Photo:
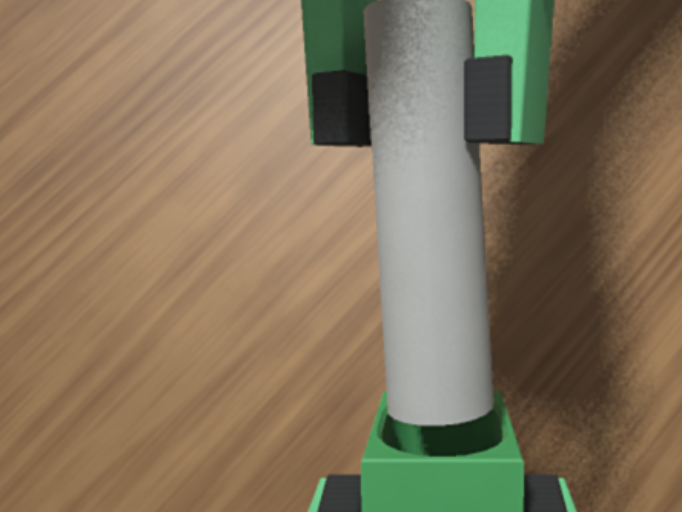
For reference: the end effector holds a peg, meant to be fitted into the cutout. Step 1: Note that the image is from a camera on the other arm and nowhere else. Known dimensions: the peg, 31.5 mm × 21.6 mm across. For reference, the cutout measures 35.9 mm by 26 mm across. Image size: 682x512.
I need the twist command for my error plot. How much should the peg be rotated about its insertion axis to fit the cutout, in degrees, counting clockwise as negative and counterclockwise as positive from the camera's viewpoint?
2°
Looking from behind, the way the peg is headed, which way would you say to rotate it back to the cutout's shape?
Counterclockwise.
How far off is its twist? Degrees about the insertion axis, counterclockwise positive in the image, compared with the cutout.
-2
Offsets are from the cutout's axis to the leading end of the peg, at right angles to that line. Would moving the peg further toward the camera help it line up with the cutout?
No
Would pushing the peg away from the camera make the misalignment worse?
No
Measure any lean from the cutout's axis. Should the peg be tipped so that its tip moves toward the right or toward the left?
Its tip should move toward the left.
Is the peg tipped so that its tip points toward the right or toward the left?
Its tip points toward the right.
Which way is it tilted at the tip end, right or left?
right
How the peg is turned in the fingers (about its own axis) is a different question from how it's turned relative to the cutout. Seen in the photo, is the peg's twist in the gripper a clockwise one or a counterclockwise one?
It's a counterclockwise twist.
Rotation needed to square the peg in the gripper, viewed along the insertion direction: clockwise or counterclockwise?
Clockwise
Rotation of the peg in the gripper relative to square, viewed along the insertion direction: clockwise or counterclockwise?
Counterclockwise
